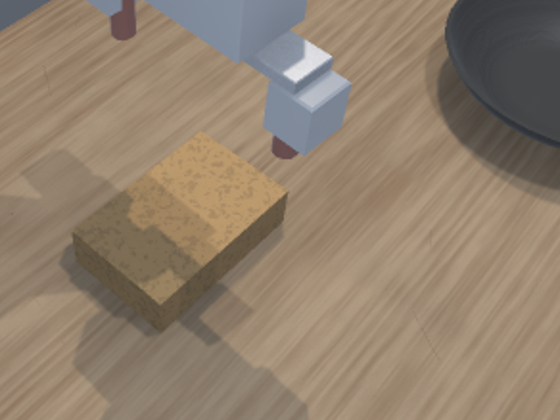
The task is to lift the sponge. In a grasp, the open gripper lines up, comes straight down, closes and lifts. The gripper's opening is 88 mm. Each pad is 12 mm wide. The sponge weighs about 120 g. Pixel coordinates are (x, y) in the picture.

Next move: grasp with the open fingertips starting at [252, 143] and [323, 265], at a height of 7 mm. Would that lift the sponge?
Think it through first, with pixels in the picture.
Way in: clear.
The fingers overlap it by 19 mm from their tips.
They meet a corner or a slope.
That's too steep for friction to hold.
Answer: No
